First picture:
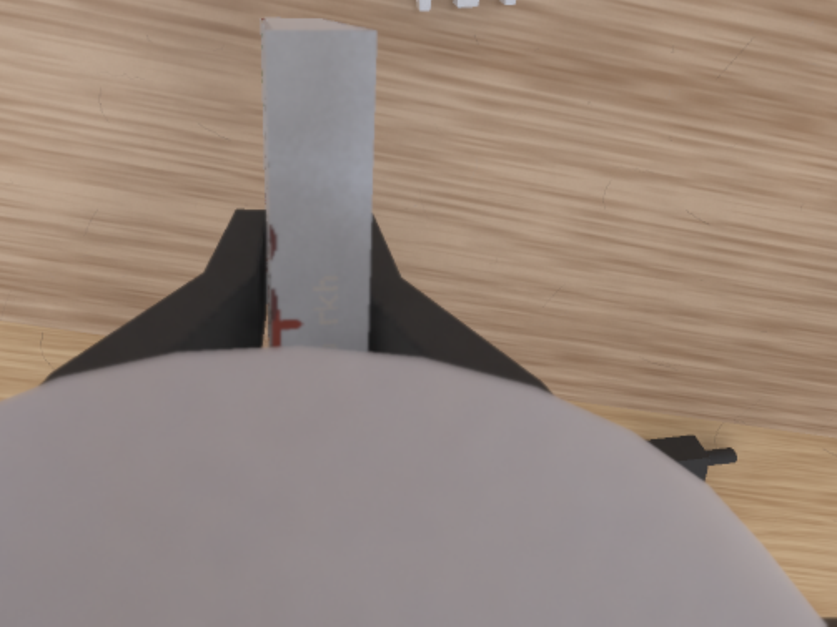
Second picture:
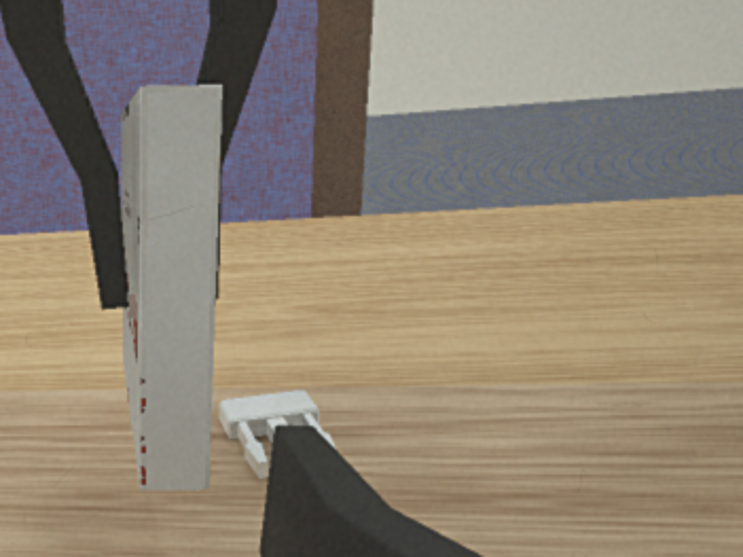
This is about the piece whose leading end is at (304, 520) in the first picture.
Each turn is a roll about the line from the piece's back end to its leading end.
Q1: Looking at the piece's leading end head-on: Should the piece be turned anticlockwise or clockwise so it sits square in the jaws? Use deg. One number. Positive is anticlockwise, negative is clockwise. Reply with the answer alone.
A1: 4.6
